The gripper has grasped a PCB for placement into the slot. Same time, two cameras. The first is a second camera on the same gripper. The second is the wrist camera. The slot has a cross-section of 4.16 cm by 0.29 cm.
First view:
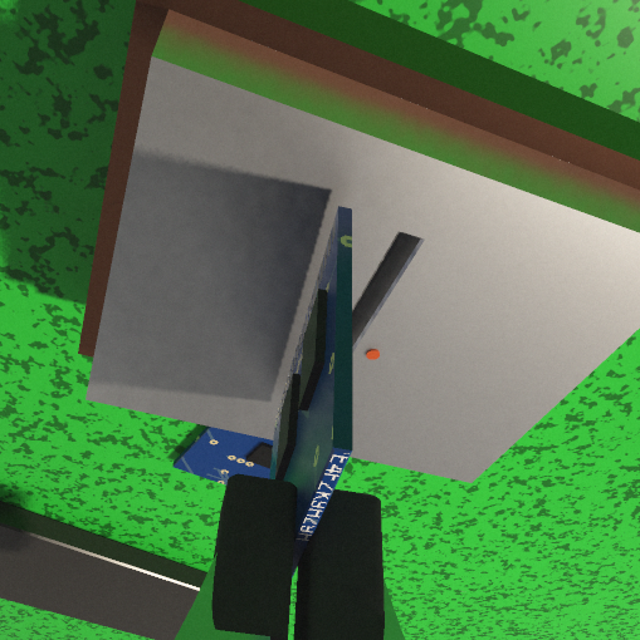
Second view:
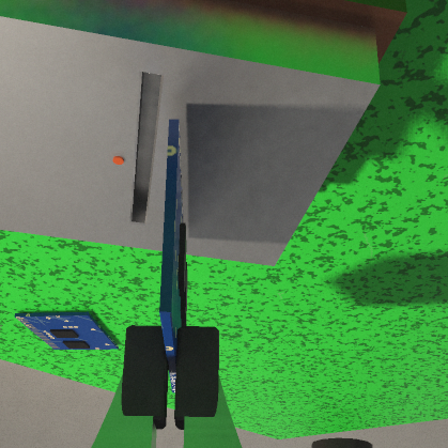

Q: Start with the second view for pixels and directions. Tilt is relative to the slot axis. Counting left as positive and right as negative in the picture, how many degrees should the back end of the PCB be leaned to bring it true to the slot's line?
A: 3°
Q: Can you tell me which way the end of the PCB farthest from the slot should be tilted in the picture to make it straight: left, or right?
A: Left
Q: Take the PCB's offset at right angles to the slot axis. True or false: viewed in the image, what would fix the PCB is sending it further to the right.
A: False
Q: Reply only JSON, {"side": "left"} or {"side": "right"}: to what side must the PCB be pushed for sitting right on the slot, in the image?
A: {"side": "left"}
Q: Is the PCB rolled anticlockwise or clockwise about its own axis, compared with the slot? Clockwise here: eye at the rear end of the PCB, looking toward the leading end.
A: anticlockwise
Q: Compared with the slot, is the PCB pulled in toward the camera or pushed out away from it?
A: Pushed out
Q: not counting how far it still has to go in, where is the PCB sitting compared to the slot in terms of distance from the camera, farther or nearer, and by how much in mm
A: farther, 4 mm
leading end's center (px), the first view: (307, 330)
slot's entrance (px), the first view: (344, 345)
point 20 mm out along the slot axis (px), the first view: (349, 461)
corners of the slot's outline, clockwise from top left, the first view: (399, 233), (421, 240), (303, 426), (287, 422)
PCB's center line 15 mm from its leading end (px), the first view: (301, 417)
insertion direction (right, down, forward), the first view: [0.00, -0.75, 0.66]
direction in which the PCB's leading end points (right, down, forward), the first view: [0.05, -0.74, 0.67]
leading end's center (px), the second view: (178, 194)
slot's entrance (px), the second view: (143, 163)
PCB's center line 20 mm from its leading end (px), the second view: (174, 288)
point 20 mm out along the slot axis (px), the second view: (131, 257)
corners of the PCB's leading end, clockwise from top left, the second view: (169, 118), (179, 119), (184, 247), (177, 247)
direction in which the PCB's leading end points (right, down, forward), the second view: [0.01, -0.92, 0.40]
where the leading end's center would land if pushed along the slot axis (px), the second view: (179, 181)
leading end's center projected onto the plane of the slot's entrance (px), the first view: (307, 314)
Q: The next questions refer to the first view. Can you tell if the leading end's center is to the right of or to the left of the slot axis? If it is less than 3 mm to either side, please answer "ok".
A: left
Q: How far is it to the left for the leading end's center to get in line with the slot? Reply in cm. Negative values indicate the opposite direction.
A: -0.5
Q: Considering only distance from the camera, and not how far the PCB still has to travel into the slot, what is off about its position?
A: It is too close to the camera
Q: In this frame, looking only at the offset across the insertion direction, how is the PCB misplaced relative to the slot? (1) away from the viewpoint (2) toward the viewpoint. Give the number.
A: 2
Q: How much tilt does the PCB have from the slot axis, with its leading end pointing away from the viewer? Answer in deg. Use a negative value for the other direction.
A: 1
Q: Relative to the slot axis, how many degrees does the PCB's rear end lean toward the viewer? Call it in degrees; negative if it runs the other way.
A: 1
